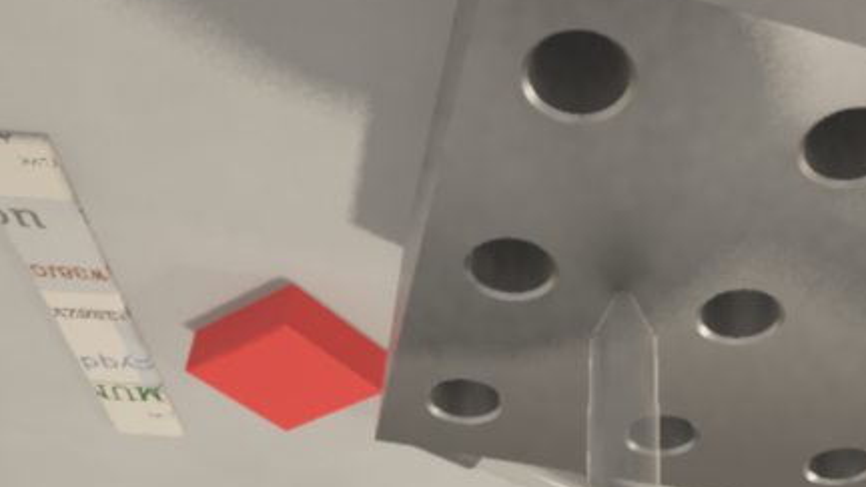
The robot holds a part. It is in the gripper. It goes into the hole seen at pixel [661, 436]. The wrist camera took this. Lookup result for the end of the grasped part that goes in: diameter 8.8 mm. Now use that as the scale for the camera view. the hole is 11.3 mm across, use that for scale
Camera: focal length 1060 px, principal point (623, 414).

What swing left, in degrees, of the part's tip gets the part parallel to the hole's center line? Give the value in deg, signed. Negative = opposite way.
0
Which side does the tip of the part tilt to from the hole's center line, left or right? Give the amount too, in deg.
0°
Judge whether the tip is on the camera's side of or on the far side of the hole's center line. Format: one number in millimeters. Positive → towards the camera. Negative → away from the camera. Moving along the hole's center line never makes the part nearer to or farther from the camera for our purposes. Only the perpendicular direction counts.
+37
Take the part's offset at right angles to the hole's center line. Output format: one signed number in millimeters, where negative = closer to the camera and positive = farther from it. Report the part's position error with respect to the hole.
-37
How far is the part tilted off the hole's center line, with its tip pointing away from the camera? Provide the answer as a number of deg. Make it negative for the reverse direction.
0
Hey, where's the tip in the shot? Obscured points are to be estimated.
(623, 295)
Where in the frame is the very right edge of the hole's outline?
(695, 435)
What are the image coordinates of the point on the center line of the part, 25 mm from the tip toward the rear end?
(623, 452)
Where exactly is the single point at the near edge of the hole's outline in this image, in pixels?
(661, 417)
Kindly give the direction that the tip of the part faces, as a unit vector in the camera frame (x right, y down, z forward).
[0.00, -0.84, 0.55]
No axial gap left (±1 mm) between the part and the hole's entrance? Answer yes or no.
yes
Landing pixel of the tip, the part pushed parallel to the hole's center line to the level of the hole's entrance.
(623, 294)
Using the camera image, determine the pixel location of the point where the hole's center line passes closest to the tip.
(661, 436)
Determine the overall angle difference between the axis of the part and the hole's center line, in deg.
0°
